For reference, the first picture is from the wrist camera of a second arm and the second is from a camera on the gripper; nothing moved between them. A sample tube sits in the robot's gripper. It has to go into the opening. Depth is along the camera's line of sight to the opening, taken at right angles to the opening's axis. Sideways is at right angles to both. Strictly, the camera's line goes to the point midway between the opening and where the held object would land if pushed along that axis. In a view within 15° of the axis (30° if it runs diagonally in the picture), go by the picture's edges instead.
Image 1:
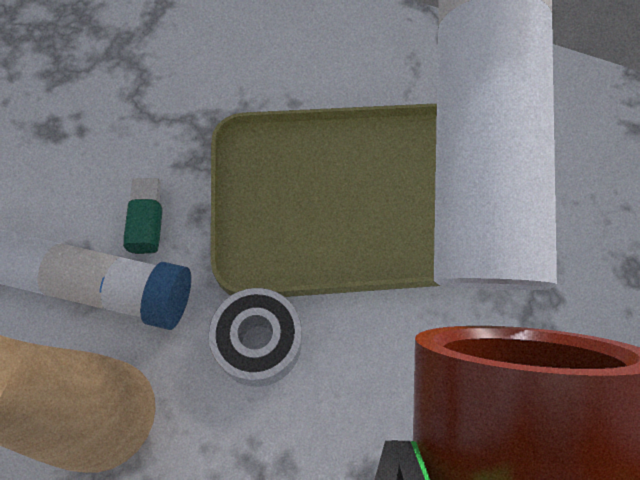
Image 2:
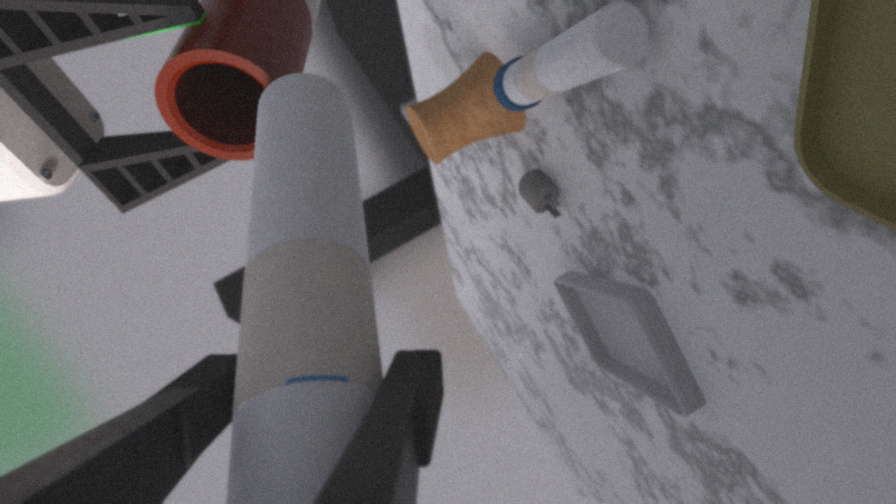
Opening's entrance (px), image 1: (529, 344)
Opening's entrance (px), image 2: (224, 109)
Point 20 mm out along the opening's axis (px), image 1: (531, 237)
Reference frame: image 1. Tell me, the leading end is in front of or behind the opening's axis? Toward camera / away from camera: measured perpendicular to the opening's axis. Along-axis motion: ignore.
Behind
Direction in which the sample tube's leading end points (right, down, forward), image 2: [-0.18, -0.73, 0.66]
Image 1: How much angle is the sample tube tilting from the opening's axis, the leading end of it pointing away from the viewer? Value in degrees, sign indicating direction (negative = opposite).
-8
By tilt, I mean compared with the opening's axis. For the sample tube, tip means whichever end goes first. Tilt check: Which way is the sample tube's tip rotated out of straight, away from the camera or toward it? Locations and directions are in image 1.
The tip is rotated 8° toward the camera.
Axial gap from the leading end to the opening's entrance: 8.2 mm
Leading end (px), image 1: (492, 286)
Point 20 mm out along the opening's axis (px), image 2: (209, 148)
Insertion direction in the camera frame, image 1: [-0.02, 1.00, -0.01]
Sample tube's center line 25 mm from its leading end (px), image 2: (306, 163)
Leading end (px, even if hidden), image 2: (305, 112)
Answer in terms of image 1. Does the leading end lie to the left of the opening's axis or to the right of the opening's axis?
Left
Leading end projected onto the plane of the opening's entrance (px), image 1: (492, 320)
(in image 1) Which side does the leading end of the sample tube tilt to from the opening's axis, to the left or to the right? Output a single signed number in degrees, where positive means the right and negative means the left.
1
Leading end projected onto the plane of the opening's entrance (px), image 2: (309, 97)
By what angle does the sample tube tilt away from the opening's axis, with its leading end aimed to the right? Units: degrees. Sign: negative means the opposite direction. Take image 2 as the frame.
-7
